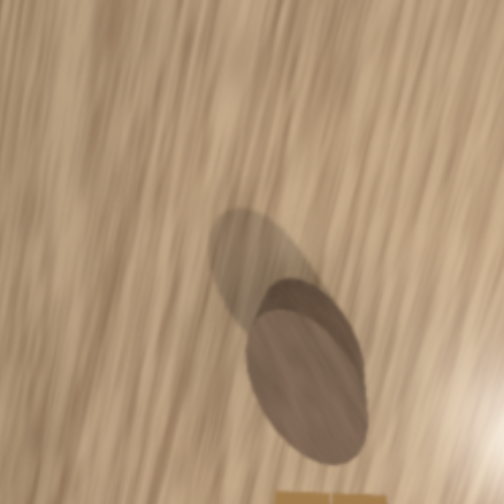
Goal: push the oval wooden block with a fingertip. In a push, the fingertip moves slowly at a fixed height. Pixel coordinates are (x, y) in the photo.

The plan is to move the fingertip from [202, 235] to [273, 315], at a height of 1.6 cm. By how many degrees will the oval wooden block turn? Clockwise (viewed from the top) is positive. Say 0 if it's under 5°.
0
